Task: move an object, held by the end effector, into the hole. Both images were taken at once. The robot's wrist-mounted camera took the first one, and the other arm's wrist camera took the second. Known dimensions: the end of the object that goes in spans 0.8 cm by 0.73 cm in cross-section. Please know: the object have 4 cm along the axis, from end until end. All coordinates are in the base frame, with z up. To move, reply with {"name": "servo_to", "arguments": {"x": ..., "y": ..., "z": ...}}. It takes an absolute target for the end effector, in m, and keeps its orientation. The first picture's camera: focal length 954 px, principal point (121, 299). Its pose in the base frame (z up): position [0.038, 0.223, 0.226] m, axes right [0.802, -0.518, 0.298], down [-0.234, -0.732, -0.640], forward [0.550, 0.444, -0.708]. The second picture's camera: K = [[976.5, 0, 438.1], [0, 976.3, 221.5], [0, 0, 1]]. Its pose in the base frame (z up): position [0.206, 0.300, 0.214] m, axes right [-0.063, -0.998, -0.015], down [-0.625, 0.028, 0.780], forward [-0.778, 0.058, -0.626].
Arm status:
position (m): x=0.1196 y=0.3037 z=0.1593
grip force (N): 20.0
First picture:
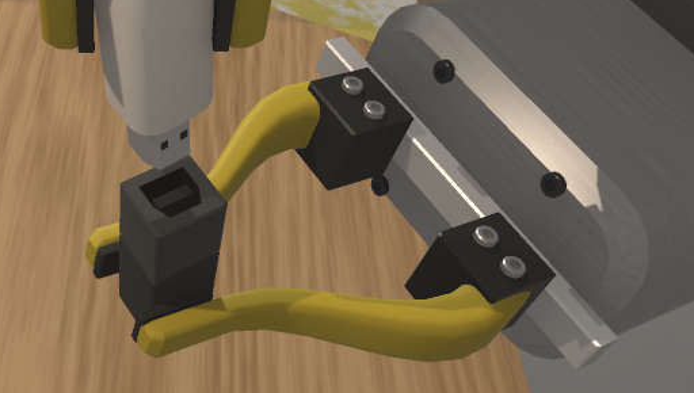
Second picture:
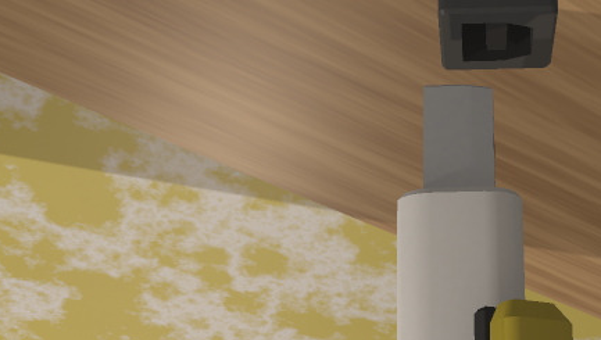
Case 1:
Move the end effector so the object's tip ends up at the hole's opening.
{"name": "servo_to", "arguments": {"x": 0.1216, "y": 0.2994, "z": 0.1529}}
